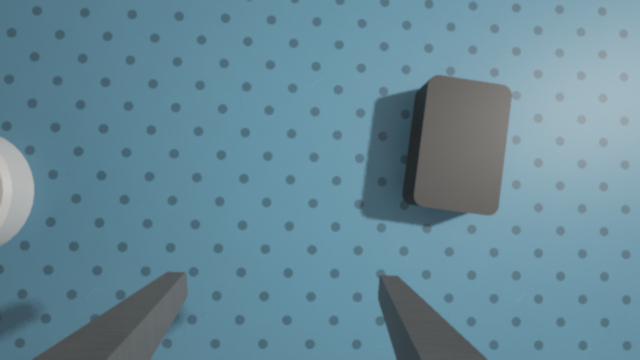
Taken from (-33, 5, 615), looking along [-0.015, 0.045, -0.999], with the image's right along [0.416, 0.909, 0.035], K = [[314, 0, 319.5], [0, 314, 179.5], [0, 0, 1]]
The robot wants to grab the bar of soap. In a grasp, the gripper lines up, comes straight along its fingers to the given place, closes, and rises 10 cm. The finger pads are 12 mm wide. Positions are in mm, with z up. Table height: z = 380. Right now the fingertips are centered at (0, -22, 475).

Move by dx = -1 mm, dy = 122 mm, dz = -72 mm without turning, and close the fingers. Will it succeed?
Yes.

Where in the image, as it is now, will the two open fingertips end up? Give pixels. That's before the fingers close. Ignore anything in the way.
(393, 173) and (514, 176)
